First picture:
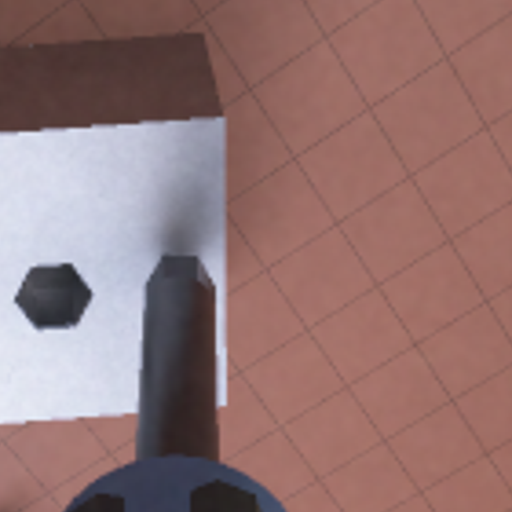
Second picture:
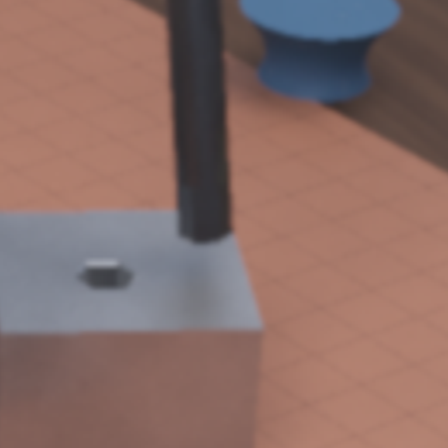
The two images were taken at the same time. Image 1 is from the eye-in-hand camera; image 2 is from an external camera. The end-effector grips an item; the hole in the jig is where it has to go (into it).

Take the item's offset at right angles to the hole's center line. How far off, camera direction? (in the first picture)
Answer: 2.1 mm too close to the camera.

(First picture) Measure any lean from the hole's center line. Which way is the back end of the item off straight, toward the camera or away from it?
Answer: Toward the camera, by 9°.

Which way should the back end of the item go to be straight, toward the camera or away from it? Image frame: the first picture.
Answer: Away from the camera, by 9°.

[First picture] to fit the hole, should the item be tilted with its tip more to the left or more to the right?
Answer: left

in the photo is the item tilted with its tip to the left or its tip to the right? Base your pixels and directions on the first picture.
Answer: right

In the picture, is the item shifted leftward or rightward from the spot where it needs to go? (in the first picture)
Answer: It's shifted rightward.
